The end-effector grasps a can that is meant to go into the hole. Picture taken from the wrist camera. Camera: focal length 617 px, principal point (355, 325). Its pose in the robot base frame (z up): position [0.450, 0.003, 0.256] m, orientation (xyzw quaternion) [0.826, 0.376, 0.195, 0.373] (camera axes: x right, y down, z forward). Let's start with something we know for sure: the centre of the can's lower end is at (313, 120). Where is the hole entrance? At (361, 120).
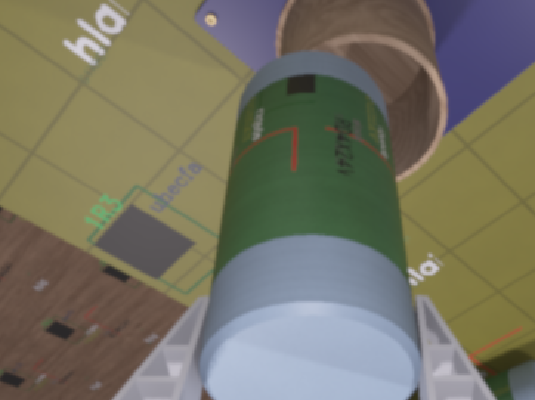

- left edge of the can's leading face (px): (245, 123)
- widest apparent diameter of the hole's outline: 158 px
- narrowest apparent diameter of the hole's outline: 142 px
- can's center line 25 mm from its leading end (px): (313, 162)
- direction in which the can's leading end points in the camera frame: [-0.04, -0.76, 0.65]
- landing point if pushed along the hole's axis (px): (313, 118)
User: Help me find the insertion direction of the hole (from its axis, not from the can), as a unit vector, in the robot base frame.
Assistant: [0.00, 0.00, -1.00]
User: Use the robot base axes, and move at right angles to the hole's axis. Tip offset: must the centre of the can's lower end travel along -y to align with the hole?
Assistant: no
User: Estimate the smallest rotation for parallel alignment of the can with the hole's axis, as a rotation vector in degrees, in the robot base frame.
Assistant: [0, 0, 0]
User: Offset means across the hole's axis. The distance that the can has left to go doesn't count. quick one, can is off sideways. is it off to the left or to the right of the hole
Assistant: to the left
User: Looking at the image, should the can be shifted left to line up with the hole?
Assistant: No
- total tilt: 0°
